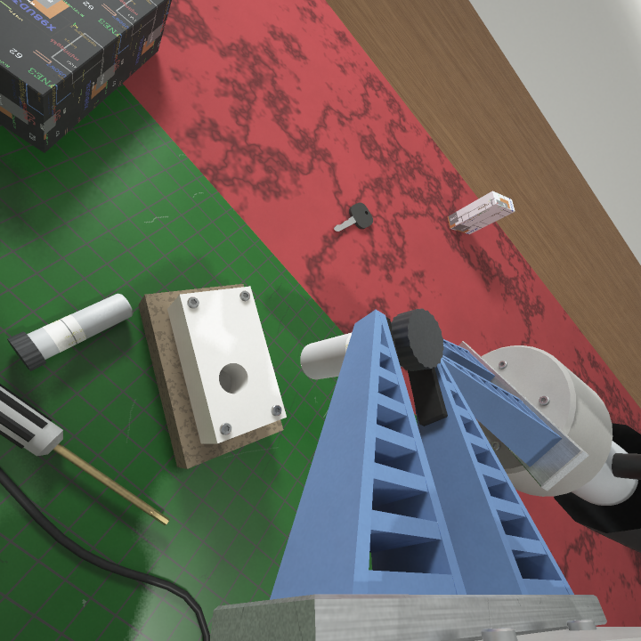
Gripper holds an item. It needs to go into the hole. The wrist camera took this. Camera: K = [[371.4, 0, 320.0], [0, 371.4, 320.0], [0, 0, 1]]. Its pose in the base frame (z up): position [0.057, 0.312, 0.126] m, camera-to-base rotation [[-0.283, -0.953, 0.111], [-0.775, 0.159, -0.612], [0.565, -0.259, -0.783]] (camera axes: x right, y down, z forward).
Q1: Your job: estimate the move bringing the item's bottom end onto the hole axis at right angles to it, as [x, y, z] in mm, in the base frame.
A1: [4.1, 7.7, 0.0]
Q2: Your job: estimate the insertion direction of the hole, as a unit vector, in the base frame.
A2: [0.00, 0.00, -1.00]
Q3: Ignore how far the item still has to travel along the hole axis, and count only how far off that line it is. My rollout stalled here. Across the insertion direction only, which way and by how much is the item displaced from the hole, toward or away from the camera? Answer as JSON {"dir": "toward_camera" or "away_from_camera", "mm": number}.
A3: {"dir": "away_from_camera", "mm": 8}
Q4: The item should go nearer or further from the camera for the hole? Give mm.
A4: Nearer, 8 mm.
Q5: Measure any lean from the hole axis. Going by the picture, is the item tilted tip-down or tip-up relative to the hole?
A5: tip-up
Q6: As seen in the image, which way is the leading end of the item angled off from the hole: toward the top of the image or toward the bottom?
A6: top
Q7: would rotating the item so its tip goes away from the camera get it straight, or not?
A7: yes
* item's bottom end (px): (313, 361)
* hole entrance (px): (233, 378)
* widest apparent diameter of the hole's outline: 31 px
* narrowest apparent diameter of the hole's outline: 29 px
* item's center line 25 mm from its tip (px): (357, 352)
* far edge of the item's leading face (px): (324, 357)
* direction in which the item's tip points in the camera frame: [-0.64, 0.21, 0.73]
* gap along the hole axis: 0.064 m
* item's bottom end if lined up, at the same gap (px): (295, 356)
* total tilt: 6.0°
